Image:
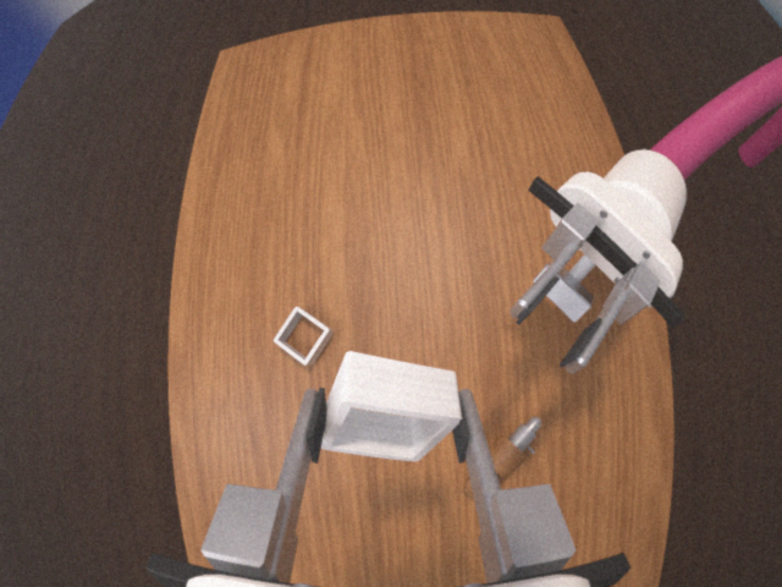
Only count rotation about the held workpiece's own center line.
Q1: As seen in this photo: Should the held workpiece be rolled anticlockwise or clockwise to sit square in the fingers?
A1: Anticlockwise
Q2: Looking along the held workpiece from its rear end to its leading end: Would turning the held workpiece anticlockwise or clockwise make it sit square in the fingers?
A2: Anticlockwise
